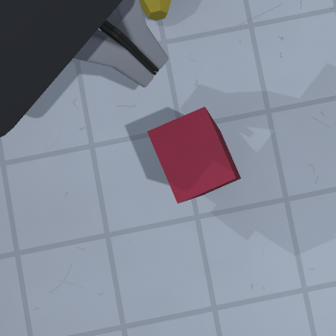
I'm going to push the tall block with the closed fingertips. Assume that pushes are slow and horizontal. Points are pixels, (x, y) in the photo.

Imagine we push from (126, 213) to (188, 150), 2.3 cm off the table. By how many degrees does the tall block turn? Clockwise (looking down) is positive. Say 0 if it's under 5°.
46
